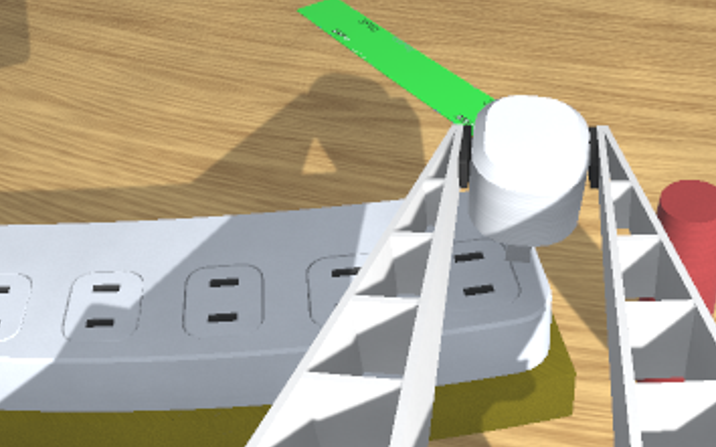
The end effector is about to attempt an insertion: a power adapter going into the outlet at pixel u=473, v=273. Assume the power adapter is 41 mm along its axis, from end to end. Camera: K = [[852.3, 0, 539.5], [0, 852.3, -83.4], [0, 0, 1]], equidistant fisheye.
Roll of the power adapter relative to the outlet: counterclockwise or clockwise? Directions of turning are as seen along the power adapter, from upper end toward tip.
clockwise
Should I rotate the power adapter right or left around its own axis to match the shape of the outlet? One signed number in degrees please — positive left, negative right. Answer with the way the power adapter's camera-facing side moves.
-16
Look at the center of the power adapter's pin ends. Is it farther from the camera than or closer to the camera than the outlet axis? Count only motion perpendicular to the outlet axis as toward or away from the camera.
farther
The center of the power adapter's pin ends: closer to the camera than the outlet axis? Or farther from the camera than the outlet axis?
farther
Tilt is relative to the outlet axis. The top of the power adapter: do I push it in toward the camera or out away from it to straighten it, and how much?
Out away from the camera, 9 degrees
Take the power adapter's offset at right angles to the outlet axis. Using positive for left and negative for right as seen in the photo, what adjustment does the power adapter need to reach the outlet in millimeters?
+11.7 mm
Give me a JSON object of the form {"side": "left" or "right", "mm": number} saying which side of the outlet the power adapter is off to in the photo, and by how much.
{"side": "right", "mm": 11.7}
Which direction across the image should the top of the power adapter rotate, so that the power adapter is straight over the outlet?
Left
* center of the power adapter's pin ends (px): (518, 241)
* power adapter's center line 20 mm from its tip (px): (524, 193)
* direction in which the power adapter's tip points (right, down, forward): [-0.10, 0.86, 0.50]
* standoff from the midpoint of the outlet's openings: 3.5 mm
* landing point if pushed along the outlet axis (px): (518, 251)
